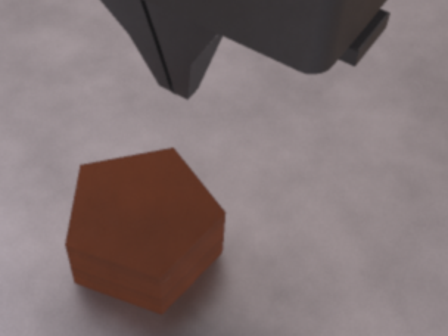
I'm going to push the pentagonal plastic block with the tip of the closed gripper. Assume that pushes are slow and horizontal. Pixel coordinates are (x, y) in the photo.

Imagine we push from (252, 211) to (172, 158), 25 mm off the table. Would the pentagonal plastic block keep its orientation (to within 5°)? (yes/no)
no
